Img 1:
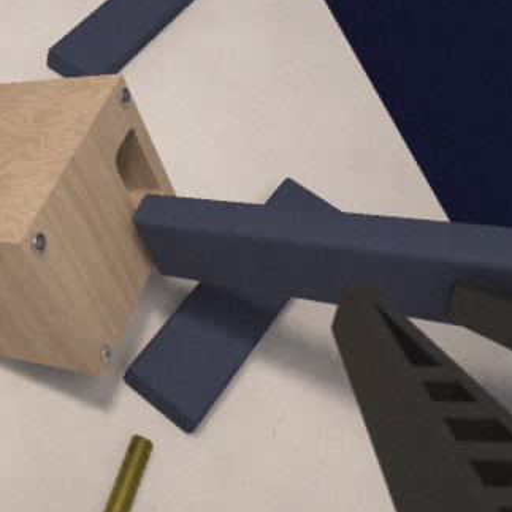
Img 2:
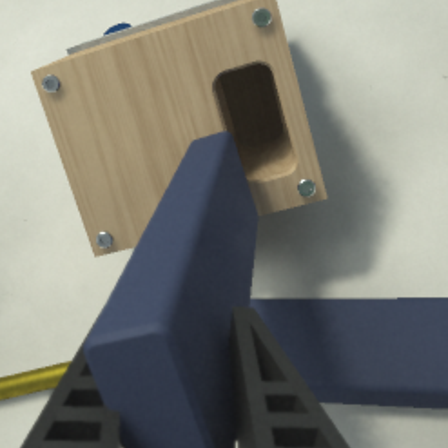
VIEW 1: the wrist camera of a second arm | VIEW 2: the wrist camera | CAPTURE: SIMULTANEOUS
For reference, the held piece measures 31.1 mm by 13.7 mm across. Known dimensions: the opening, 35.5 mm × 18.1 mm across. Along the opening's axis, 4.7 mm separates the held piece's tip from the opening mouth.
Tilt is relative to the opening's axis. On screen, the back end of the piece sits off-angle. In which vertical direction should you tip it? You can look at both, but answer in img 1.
Up

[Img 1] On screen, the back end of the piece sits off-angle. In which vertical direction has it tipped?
Down
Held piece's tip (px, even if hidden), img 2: [224, 181]
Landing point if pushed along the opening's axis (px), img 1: [140, 233]
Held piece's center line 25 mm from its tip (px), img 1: [217, 243]
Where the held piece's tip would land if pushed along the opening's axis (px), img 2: [224, 177]
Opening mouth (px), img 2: [255, 124]

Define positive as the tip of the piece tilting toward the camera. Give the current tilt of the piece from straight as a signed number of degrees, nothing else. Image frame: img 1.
-2.9

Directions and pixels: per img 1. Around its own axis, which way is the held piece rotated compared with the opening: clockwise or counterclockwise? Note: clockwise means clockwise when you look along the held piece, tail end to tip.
Counterclockwise

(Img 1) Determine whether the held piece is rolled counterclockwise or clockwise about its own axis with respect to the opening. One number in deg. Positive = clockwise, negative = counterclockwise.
-2.0

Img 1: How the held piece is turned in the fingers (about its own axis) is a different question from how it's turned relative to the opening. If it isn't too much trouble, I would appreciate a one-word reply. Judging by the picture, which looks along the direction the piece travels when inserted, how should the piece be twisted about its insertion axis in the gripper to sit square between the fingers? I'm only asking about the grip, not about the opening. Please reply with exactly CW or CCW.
CW

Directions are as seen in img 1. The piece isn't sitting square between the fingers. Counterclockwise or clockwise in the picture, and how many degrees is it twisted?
Counterclockwise, 20.7°
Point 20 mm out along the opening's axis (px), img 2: [258, 137]
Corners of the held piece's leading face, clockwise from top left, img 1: [145, 194], [172, 248], [160, 273], [130, 219]
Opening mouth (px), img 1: [141, 179]
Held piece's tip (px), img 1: [152, 234]
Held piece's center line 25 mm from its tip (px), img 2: [217, 207]
